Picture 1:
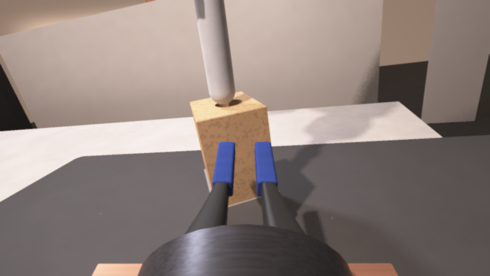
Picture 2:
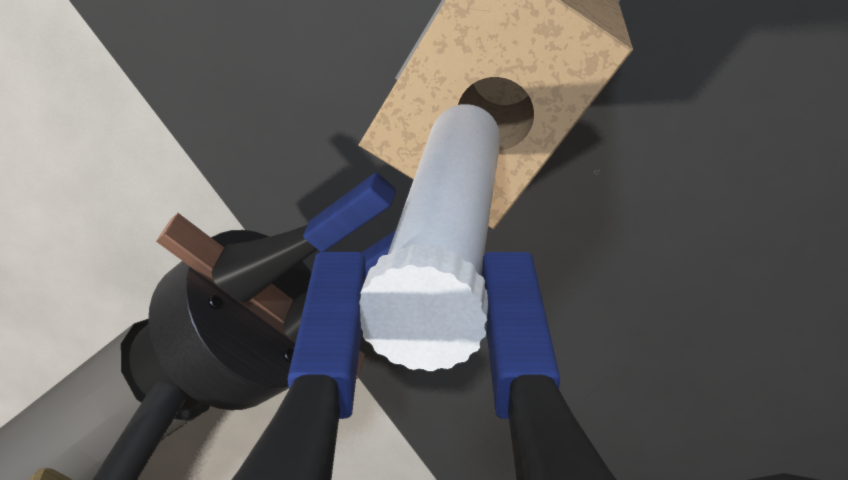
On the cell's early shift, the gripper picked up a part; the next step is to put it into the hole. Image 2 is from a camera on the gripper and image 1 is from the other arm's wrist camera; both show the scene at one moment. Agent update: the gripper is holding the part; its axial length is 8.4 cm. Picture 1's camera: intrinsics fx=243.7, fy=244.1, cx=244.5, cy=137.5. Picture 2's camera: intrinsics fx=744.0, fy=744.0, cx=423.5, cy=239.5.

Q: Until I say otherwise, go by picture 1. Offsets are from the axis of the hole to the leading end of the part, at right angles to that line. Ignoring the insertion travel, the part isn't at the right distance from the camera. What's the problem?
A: It's too close to the camera.
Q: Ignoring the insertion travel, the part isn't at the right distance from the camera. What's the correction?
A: Move it farther from the camera.
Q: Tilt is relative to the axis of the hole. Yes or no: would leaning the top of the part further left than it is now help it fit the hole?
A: yes
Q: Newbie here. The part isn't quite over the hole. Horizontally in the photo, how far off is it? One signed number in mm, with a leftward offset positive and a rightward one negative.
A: +3.2 mm
